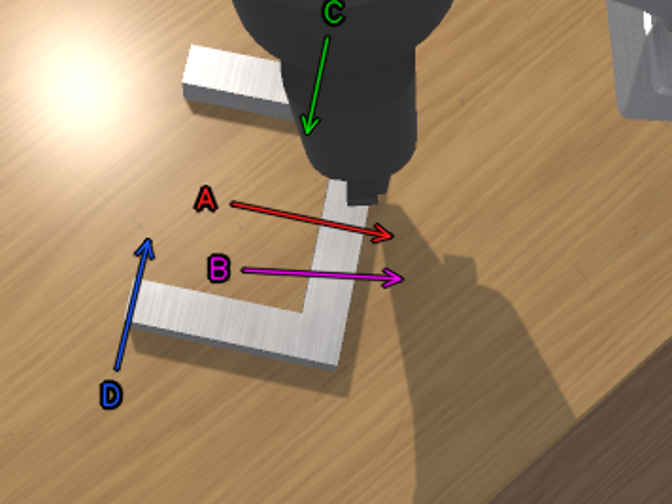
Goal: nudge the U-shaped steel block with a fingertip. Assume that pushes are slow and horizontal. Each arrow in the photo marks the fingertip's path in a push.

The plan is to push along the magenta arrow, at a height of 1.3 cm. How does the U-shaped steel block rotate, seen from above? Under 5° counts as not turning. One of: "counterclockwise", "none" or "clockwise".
counterclockwise
